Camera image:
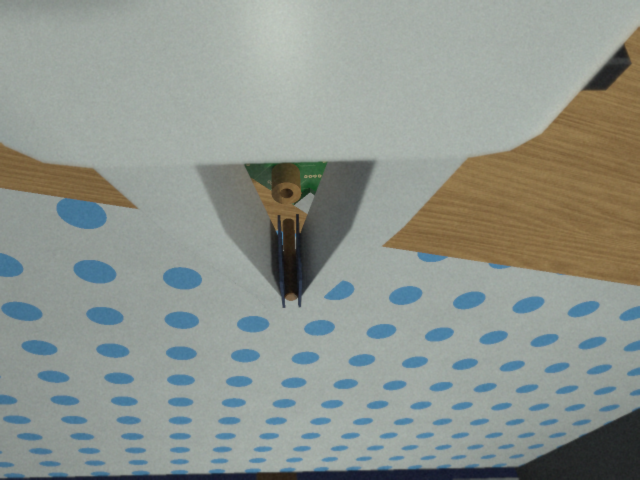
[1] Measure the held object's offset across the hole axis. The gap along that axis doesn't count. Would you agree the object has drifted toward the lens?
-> No
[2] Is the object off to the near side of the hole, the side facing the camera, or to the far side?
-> far
